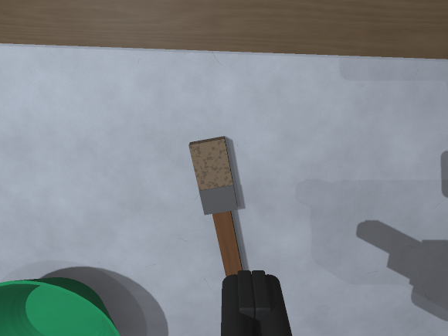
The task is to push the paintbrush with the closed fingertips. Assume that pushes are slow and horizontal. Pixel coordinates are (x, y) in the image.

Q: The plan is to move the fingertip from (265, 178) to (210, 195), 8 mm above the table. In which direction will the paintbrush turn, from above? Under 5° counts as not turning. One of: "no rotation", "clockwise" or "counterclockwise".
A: counterclockwise

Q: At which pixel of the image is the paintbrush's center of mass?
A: (222, 214)

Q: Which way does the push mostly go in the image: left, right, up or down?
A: left
